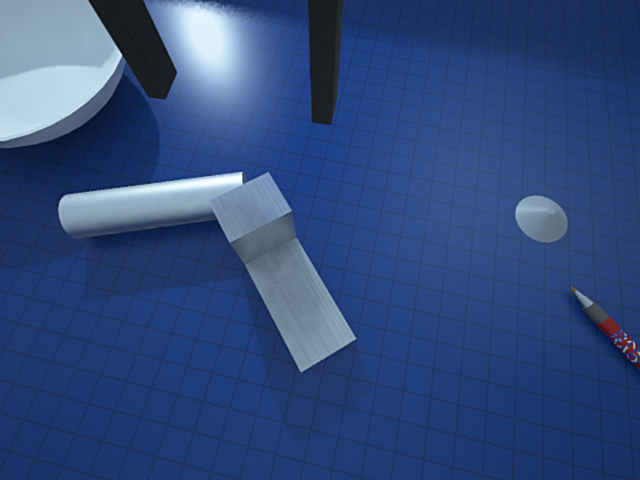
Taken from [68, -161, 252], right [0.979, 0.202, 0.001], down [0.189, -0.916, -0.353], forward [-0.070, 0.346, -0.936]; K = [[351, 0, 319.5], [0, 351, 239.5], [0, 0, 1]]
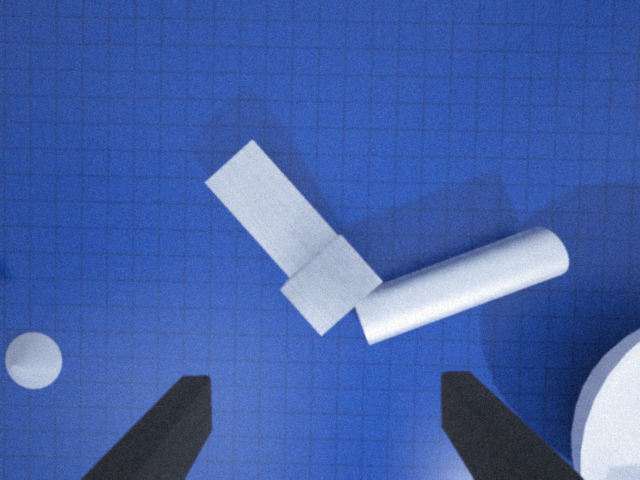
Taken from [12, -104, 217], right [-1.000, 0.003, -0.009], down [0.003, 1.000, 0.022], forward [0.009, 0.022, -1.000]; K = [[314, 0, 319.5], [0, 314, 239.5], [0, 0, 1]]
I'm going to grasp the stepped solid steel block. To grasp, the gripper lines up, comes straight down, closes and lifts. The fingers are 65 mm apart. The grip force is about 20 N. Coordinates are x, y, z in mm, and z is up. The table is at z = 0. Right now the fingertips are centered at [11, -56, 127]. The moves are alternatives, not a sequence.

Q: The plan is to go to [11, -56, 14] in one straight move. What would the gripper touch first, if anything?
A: The steel rod

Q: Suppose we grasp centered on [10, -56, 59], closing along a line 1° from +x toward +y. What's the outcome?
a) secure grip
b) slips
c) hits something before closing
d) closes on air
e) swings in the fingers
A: b

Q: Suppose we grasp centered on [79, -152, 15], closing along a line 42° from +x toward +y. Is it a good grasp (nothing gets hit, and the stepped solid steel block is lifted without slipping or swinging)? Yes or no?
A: No

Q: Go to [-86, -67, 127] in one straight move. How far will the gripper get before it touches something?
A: All the way

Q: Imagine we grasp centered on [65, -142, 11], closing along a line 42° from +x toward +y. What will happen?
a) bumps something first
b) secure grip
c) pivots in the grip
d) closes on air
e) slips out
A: c

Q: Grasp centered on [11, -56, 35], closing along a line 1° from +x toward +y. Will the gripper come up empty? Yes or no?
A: Yes

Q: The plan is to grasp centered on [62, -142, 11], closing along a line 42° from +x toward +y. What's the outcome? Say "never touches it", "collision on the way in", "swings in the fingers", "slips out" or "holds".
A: swings in the fingers

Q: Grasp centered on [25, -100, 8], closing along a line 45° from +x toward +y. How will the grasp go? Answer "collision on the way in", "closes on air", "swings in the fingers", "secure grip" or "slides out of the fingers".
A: secure grip

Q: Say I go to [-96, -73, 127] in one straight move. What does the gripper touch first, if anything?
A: Nothing
